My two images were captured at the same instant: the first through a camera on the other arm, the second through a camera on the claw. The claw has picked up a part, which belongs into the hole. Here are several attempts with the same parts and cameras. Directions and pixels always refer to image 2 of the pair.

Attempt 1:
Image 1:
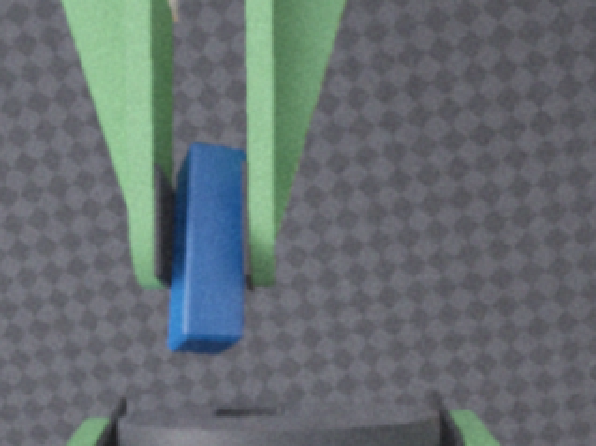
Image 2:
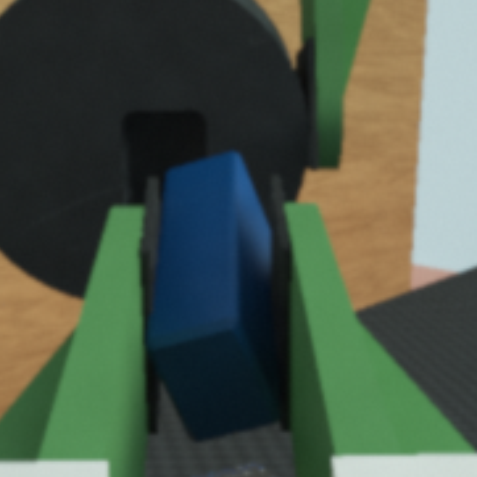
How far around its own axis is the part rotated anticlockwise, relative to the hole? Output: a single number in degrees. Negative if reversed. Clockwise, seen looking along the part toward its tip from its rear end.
+19

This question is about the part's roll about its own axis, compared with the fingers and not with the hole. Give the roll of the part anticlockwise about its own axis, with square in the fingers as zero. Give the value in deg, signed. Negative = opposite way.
+19

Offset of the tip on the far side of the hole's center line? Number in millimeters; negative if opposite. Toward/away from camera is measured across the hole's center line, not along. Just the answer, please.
+0.8

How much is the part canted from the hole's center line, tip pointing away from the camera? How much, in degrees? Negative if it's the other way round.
-11
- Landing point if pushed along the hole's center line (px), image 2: (218, 173)
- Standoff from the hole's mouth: 10.6 mm

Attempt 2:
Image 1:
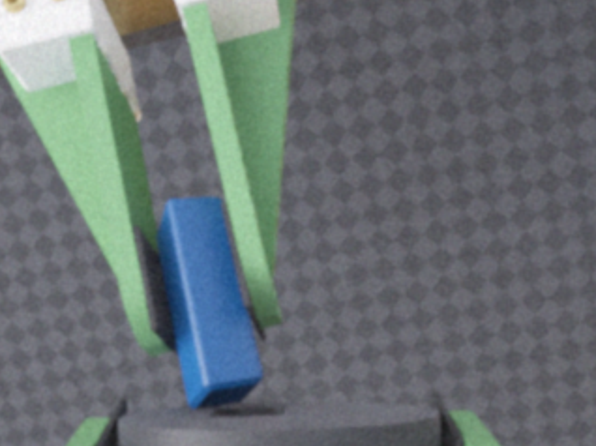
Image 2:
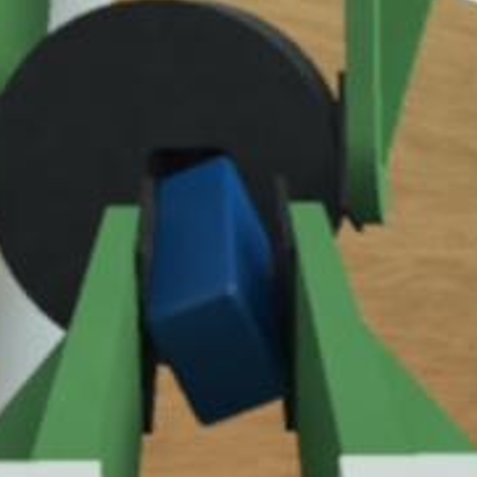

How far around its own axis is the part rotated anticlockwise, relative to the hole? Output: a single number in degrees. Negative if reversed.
+19

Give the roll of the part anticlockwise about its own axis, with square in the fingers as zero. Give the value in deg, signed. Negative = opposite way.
+23

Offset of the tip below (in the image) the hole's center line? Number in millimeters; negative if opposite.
0.0

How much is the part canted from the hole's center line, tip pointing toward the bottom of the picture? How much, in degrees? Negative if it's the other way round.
-14
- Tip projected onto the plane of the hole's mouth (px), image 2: (218, 209)
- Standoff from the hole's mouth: 2.5 mm
